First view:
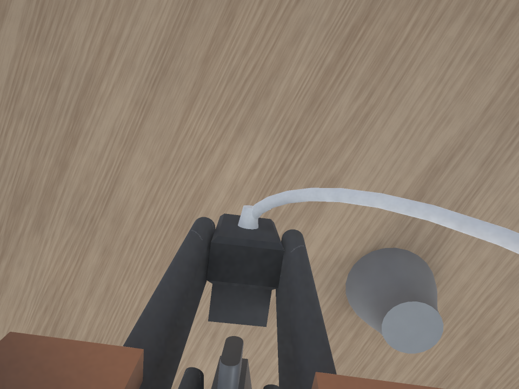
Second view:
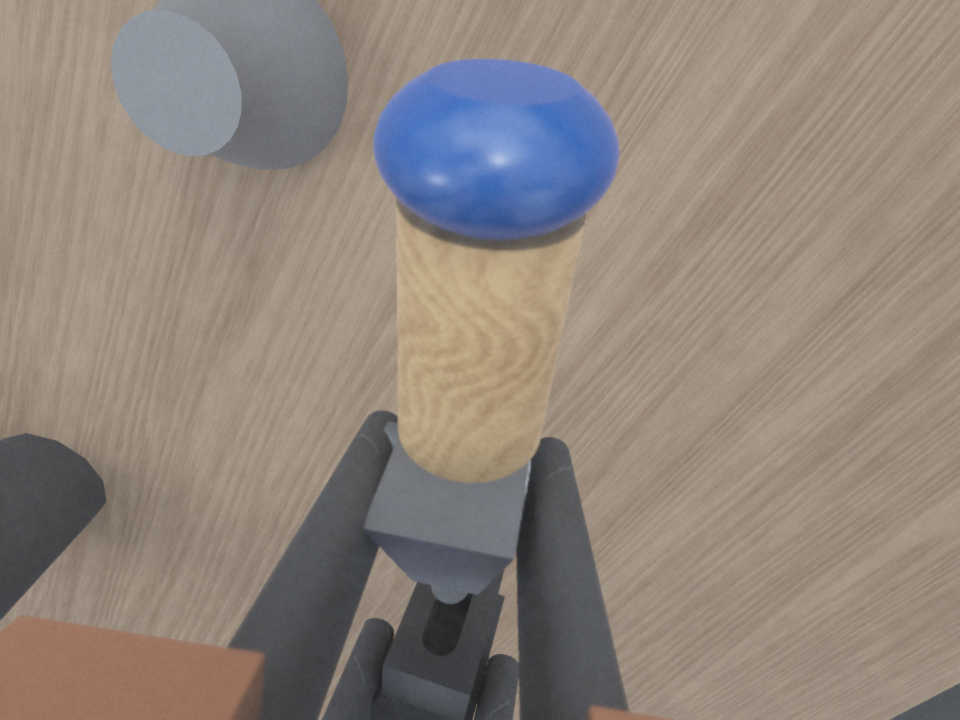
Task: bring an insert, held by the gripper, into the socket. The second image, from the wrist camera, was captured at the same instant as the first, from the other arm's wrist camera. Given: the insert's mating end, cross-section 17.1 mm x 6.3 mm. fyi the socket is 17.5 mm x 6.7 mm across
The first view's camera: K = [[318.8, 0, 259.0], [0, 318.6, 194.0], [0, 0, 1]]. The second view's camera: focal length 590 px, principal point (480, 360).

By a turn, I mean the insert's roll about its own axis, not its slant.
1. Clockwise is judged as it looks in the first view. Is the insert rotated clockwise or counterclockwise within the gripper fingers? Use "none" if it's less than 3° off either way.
Counterclockwise
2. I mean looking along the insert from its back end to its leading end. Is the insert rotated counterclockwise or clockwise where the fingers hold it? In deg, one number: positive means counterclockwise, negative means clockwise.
-4.5
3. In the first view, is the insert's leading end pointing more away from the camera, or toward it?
Toward
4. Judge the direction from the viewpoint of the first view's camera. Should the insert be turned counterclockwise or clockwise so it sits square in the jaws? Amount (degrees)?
4.5° clockwise
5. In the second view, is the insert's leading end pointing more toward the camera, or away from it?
Away
